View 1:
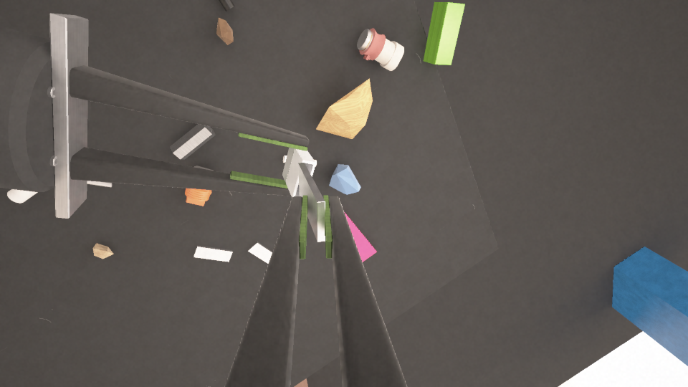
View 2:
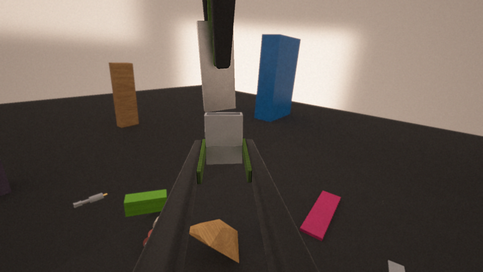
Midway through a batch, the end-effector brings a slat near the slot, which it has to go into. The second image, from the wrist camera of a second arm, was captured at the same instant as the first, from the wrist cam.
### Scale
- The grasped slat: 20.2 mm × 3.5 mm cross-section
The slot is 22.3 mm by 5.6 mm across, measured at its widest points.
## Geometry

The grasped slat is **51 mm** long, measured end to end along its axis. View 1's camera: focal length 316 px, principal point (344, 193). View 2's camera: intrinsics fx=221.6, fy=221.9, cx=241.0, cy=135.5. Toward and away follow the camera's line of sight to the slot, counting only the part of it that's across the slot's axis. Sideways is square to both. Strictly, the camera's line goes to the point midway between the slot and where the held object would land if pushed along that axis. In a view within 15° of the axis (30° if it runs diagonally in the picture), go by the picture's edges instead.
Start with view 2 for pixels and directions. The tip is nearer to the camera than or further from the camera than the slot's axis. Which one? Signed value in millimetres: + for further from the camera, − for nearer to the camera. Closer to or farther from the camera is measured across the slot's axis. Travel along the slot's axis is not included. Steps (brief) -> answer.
View 2: tip at (220, 109), slot at (223, 113)
View 1: tip at (301, 179), slot at (304, 180)
Let g be the gap along the axis, d the offset away from view 2's camera, and s the offset to the right in view 2
s ≈ -2.3 mm
In view 2 it looks 2.7 mm out along the axis: 0.97 g + 0.25 d = 2.7
In view 1 it looks -0.7 mm across the axis (right is positive): 0.76 d - 0.65 s = -0.7
Solving: g = 3.5 mm, d = -2.9 mm
So: -2.9

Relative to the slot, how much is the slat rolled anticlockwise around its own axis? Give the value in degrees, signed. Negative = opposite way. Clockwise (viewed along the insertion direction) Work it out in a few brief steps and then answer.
Across its tip, its midline runs from (204, 111) to (234, 107)
Matched to the slot, that would run from (204, 110) to (235, 109)
So it's rolled about 16° anticlockwise
So: +16

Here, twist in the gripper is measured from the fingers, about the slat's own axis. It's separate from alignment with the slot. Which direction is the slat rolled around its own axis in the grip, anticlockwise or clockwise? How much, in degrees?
anticlockwise, 1°
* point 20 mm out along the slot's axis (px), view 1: (312, 196)
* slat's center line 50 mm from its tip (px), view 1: (320, 221)
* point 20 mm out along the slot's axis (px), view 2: (223, 83)
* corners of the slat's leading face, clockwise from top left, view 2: (204, 110), (233, 107), (235, 108), (205, 112)
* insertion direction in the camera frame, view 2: [-0.01, 0.94, 0.35]
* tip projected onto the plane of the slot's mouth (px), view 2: (220, 115)
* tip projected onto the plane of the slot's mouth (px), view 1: (300, 176)
